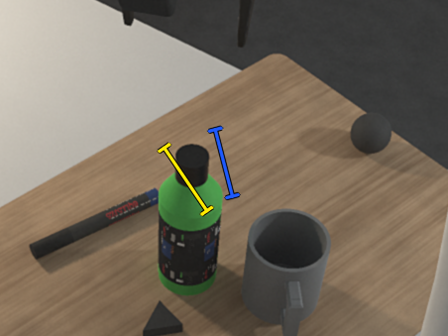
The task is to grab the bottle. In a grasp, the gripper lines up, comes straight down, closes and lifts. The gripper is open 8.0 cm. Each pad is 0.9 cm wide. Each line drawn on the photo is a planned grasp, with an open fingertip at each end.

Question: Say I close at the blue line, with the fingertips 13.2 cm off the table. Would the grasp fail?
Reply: Yes
